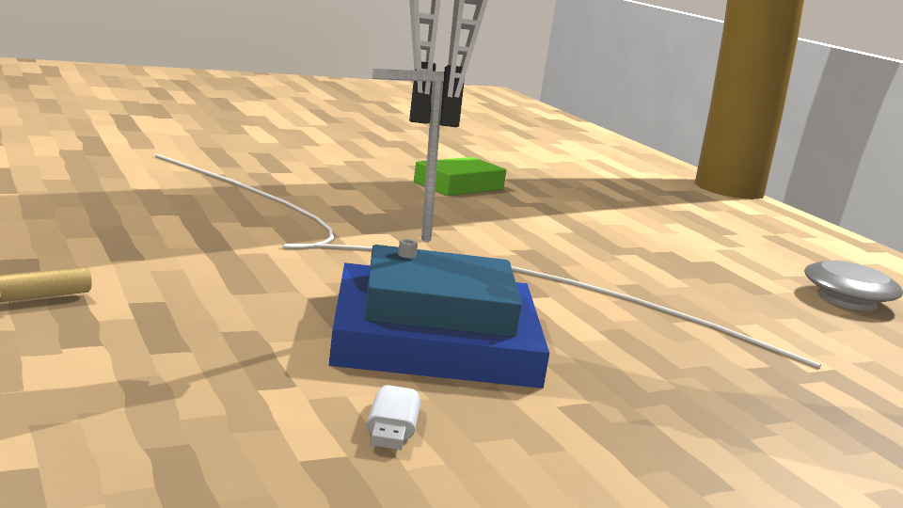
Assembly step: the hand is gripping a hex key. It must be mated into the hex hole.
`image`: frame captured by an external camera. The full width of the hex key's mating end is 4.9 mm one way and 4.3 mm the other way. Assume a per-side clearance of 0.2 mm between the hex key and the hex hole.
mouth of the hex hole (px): x=408, y=241
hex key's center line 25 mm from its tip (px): x=429, y=194
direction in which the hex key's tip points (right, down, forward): [-0.08, 0.87, 0.48]
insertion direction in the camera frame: [-0.13, 0.94, 0.31]
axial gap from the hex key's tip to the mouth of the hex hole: 2 mm
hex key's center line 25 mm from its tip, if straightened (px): x=432, y=191
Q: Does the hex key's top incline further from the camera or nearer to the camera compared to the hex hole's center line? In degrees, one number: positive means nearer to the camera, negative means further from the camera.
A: 11
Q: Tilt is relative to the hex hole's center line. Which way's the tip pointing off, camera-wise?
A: Away from the camera.
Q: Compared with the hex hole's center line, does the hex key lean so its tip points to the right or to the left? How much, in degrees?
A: 3 deg right
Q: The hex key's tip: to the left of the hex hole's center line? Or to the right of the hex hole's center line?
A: right
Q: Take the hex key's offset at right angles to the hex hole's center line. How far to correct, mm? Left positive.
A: 8 mm
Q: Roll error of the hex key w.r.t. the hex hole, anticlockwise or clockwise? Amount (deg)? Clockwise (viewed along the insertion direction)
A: Unclear from this view: somewhere between 6 deg clockwise and 41 deg anticlockwise. A closer look or another angle would help.
